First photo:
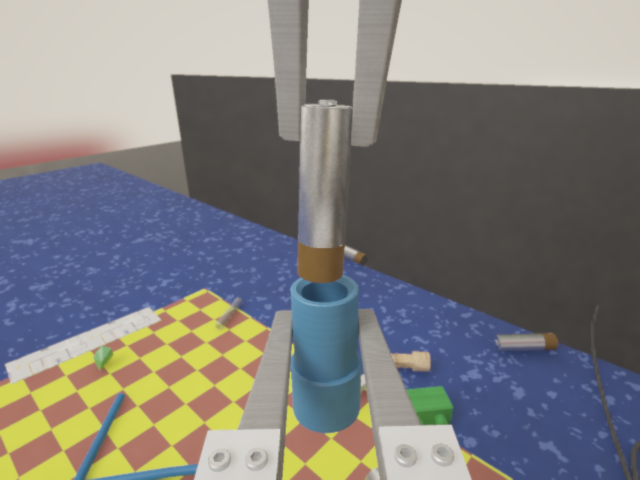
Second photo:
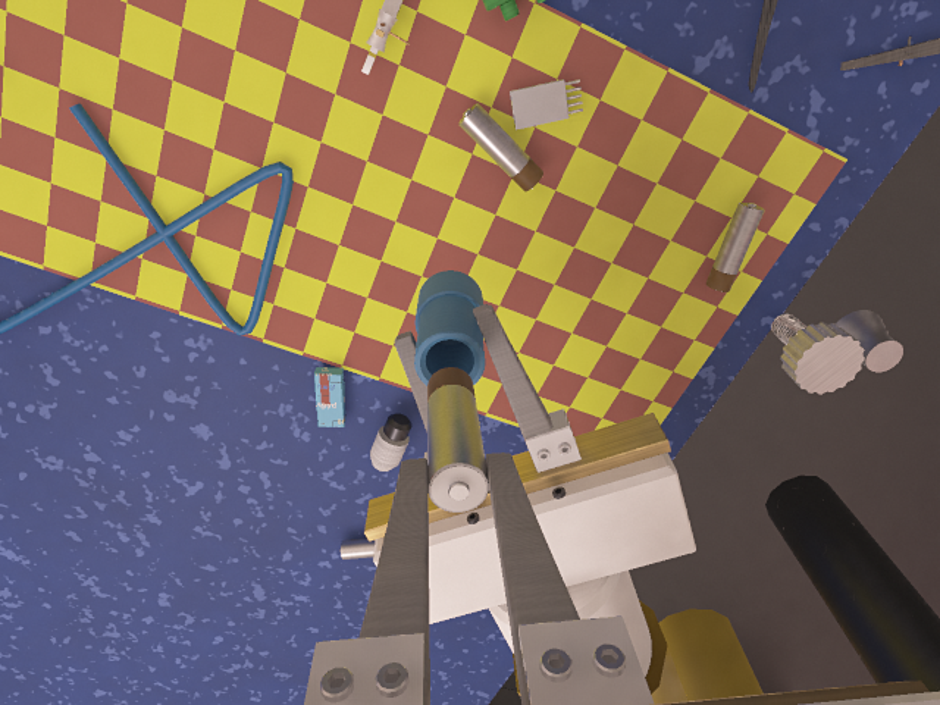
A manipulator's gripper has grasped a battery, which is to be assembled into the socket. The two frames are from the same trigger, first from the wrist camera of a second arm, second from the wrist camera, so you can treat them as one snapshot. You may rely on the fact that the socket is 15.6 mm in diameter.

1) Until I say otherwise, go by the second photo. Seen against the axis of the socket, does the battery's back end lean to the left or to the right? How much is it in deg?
2° right
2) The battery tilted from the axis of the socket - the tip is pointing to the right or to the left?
left
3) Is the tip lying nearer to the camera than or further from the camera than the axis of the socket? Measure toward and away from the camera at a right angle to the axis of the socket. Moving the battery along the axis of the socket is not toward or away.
further
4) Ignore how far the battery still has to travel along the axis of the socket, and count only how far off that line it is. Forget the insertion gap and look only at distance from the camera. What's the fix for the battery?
Move it toward the camera.
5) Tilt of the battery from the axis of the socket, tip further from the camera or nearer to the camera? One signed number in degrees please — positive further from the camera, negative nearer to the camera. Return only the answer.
3
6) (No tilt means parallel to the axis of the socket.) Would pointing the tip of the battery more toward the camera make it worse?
No
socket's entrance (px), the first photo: (324,287)
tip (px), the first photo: (320,273)
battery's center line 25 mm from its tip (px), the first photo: (323,196)
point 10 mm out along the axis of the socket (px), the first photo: (324,259)
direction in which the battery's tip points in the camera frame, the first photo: [-0.04, 0.93, 0.36]
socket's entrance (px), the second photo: (449,363)
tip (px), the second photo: (450,387)
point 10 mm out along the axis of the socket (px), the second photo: (449,379)
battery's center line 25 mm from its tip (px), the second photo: (454,431)
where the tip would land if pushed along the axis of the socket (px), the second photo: (450,375)
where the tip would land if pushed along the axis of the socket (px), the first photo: (320,293)
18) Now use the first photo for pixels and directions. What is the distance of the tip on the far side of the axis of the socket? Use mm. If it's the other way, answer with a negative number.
-4
